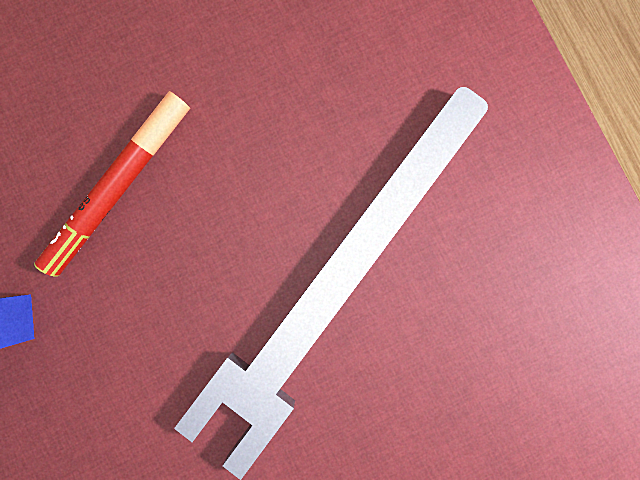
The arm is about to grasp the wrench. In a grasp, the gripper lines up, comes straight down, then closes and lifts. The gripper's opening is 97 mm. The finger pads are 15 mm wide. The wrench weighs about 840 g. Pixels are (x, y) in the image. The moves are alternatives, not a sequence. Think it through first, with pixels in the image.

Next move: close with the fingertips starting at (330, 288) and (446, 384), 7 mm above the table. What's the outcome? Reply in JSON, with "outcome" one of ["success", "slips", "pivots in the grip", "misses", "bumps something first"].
Way in: a finger hits the wrench at (323, 297).
Answer: {"outcome": "bumps something first"}

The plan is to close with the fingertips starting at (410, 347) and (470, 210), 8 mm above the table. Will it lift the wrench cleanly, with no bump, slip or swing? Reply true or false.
Way in: clear.
Between the pads: nothing. They close 24 mm to the side of it.
Answer: false
